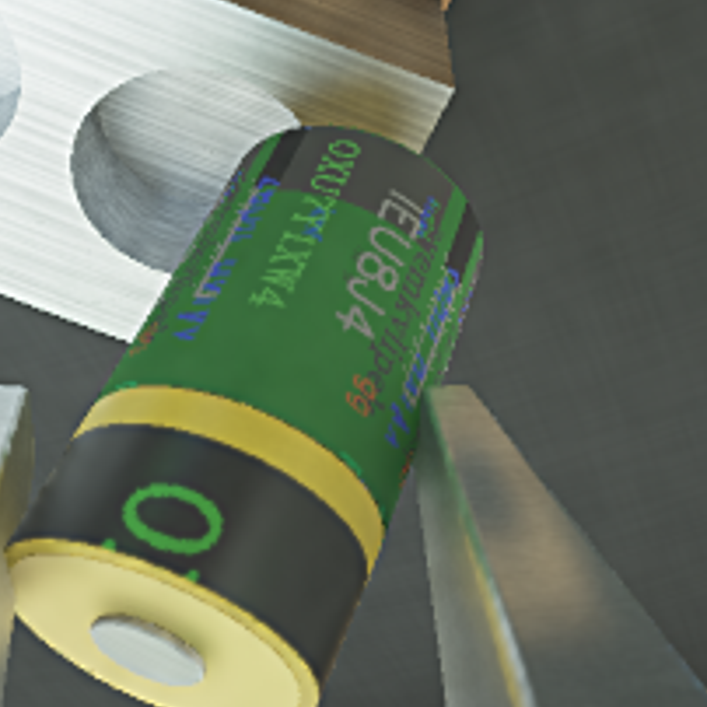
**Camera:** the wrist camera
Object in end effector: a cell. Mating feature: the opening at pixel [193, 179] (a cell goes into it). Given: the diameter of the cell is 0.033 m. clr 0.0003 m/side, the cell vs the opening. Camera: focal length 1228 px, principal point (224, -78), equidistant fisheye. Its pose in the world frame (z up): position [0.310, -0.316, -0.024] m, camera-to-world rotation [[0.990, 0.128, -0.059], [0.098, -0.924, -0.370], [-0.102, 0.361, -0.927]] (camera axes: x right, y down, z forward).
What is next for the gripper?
Swing the cell's back end 16° right and 11° toward the camera, pivoting on its tip. Move the cell 21.2 mm left and 2.7 mm away from the camera. Then guide it straight in.

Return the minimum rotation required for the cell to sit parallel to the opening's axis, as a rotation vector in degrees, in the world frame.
[-11, 15, 0]

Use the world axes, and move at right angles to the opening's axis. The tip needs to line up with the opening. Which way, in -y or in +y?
-y

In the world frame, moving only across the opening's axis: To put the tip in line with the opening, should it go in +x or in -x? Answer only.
-x

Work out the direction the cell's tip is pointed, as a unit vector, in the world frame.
[0.27, 0.19, -0.95]

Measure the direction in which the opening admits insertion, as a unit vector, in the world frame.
[0.00, 0.00, -1.00]
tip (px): (354, 227)
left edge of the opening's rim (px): (70, 162)
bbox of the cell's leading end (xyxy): [231, 123, 483, 319]
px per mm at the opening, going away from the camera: 6.2
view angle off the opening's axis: 34°
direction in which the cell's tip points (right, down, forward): [0.38, -0.48, 0.79]
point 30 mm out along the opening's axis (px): (161, 322)
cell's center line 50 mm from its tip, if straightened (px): (345, 534)
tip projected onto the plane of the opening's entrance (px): (355, 181)
